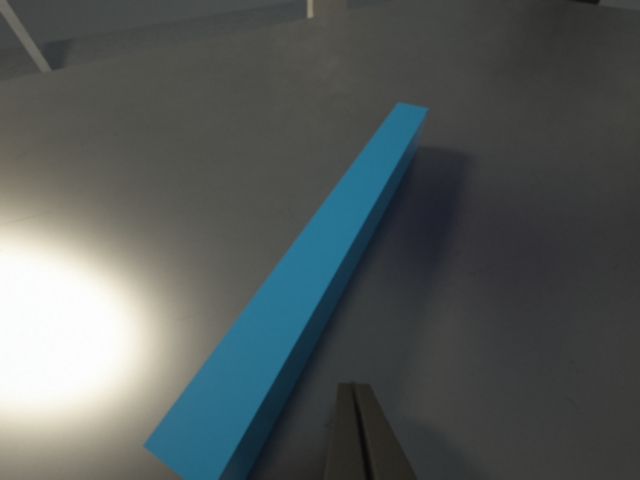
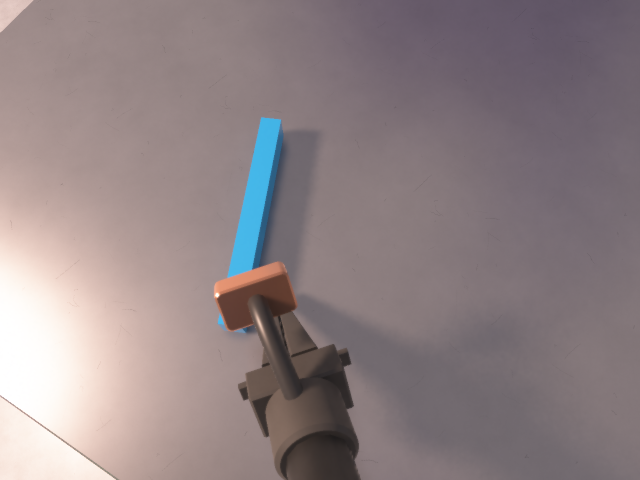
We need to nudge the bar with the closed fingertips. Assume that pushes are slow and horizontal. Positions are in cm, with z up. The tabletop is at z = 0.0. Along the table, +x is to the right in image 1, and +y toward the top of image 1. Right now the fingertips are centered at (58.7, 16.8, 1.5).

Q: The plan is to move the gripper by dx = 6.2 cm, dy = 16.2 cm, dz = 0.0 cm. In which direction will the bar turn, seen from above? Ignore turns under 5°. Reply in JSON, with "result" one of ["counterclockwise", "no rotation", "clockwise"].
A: {"result": "no rotation"}

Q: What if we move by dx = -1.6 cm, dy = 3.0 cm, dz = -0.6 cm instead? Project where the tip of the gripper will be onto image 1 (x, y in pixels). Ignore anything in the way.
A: (308, 316)
